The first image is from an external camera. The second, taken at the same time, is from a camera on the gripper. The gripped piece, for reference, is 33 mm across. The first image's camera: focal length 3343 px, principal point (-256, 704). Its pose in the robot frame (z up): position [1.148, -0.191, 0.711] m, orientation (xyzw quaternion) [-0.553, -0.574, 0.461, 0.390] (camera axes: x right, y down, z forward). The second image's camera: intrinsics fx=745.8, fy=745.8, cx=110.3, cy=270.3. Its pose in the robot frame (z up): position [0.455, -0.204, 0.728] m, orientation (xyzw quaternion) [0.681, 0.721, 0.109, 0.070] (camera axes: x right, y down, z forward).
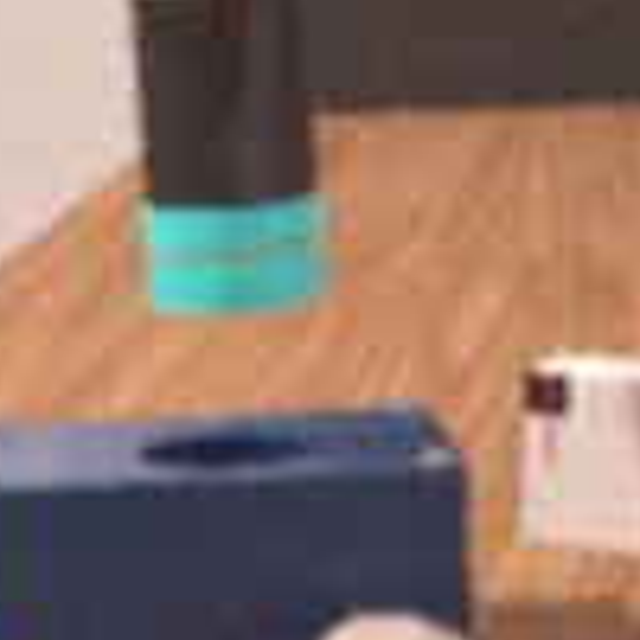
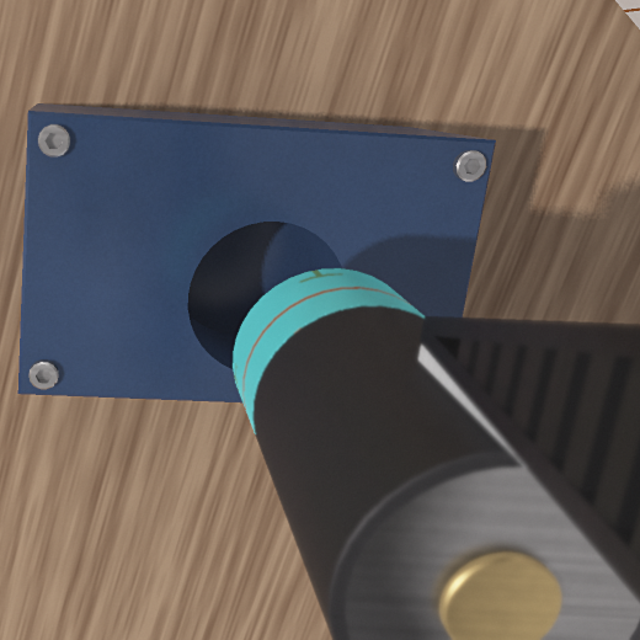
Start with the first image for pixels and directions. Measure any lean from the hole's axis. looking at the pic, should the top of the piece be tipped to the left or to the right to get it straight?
right
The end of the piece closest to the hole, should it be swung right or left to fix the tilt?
It should be swung left.
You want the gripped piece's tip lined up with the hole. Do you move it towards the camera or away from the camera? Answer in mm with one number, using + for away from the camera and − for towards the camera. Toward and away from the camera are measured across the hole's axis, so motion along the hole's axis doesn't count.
1
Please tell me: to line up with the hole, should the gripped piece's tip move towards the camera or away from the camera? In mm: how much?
away, 1 mm
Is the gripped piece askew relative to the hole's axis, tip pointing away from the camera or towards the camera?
away
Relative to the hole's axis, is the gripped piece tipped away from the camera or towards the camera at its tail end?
towards
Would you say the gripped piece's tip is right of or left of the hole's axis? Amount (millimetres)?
right, 3 mm
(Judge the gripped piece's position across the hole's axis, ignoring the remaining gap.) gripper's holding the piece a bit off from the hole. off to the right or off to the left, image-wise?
to the right
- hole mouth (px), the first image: (226, 451)
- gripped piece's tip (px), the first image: (237, 297)
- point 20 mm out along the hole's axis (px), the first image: (223, 350)
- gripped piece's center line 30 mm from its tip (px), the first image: (227, 142)
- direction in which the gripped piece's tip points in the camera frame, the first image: [0.11, 0.95, 0.30]
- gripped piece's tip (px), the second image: (325, 357)
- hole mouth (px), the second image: (267, 300)
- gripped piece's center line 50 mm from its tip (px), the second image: (448, 531)
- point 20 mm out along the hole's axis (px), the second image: (293, 330)
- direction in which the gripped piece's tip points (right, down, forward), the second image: [0.00, -0.28, 0.96]
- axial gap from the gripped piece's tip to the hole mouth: 30 mm
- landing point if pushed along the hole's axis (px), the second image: (279, 306)
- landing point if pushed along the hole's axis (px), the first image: (241, 451)
